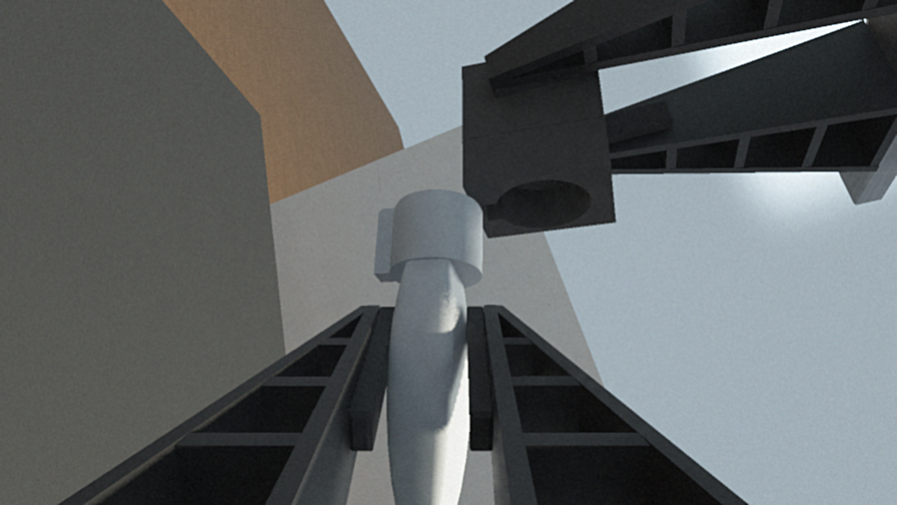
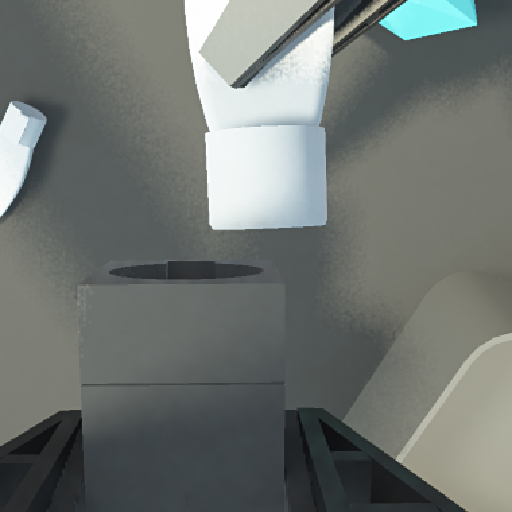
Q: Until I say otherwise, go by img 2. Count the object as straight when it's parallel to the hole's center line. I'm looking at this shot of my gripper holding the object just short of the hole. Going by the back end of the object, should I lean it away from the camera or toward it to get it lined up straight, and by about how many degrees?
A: Toward the camera, 2°
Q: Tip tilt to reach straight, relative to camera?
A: 2° away from the camera.
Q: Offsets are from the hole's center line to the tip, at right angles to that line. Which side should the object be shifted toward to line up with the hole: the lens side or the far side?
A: the lens side
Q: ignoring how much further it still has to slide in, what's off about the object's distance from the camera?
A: it's too far
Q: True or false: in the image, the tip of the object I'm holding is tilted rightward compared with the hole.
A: True
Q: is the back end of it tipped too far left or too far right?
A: left
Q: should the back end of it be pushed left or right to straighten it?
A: right
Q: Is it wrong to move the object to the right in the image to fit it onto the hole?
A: Yes
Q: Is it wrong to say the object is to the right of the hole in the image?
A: No
